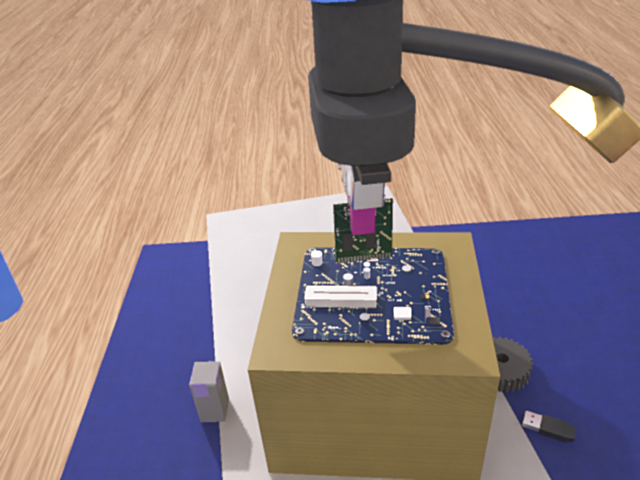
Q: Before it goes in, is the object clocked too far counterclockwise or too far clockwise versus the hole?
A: counterclockwise
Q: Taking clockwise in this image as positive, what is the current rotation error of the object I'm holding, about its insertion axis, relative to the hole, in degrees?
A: -11°
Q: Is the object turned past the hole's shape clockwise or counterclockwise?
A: counterclockwise
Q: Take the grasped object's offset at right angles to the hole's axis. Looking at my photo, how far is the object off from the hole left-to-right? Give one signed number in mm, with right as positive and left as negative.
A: +15.8 mm
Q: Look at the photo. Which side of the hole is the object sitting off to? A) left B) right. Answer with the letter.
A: B
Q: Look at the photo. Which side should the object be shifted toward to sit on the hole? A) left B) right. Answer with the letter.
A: A
